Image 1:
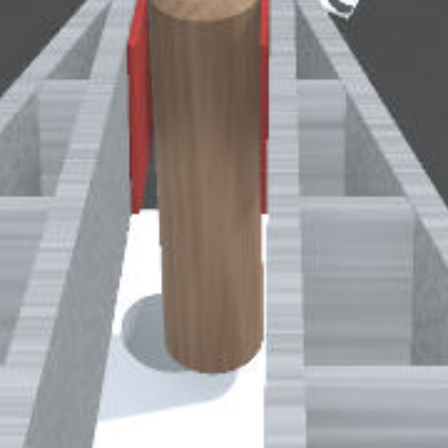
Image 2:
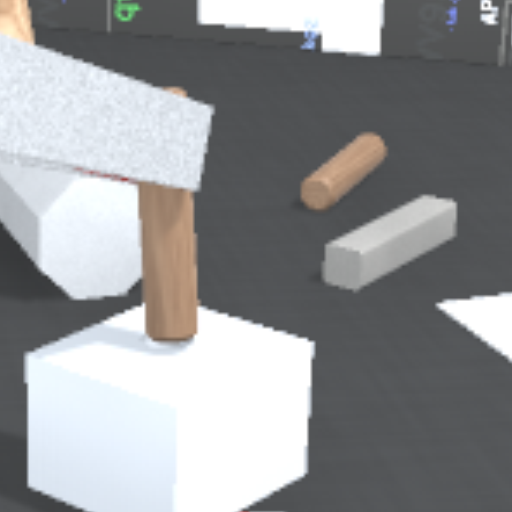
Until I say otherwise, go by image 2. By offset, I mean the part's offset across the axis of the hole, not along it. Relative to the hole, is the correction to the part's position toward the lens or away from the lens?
Away from the lens
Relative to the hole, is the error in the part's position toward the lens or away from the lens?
Toward the lens
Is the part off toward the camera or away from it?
toward
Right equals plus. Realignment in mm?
-1 mm
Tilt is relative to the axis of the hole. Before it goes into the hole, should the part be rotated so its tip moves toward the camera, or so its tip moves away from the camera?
It should be rotated so its tip moves away from the camera.
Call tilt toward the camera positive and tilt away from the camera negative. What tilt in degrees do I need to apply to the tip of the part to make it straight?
-9°
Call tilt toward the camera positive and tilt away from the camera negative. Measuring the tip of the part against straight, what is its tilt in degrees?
+9°
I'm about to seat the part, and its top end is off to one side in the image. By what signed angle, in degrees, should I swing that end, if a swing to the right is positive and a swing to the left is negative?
5°
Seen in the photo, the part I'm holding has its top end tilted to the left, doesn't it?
Yes
